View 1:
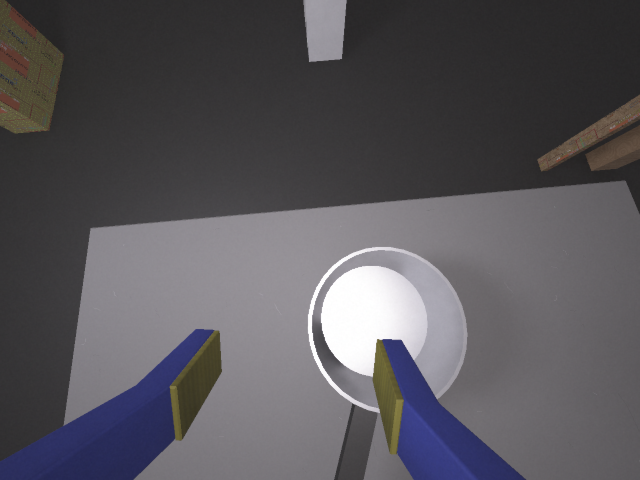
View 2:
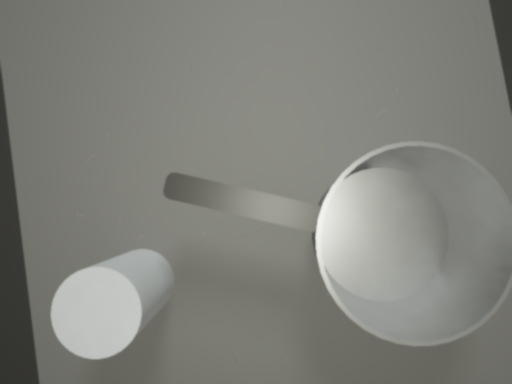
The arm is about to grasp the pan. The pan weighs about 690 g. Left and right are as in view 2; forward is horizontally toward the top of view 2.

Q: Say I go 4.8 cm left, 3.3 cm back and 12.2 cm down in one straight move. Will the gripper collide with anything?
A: No
